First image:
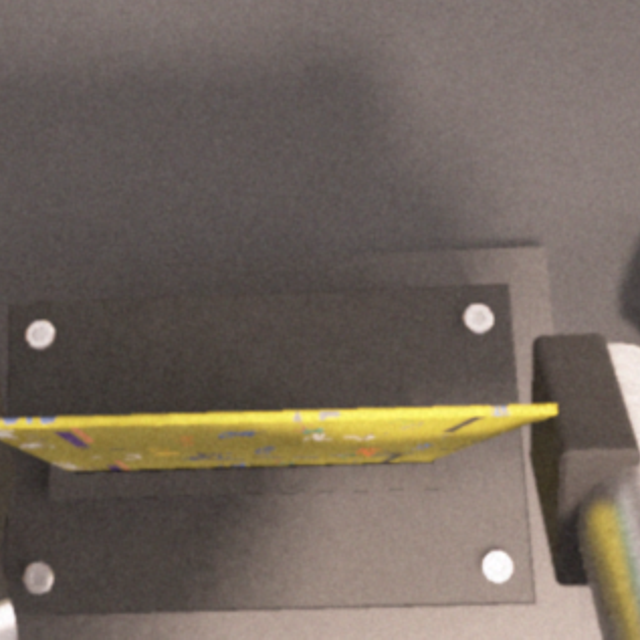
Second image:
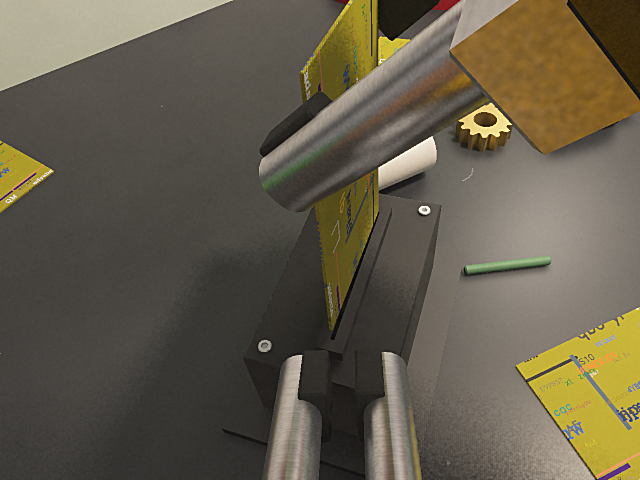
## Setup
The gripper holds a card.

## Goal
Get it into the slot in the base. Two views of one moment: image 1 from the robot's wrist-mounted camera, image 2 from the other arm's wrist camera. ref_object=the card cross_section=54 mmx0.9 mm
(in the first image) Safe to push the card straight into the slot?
Not yet. Tilt the card's tail end 5° left, pivoting on its leading end. Then guide it straight in.
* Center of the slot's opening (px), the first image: (252, 463)
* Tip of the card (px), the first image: (250, 462)
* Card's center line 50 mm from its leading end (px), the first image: (258, 441)
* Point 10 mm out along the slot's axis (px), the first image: (248, 462)
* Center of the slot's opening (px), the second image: (356, 270)
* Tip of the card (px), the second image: (356, 265)
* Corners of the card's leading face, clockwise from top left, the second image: (375, 213), (377, 213), (333, 327), (330, 326)
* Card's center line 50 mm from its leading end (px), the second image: (350, 143)
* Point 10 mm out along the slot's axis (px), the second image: (356, 252)
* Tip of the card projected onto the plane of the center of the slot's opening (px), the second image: (356, 270)
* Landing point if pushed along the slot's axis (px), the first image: (251, 463)
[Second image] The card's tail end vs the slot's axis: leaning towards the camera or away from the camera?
Away
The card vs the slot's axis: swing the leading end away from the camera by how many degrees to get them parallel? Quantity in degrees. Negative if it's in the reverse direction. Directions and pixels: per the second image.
5
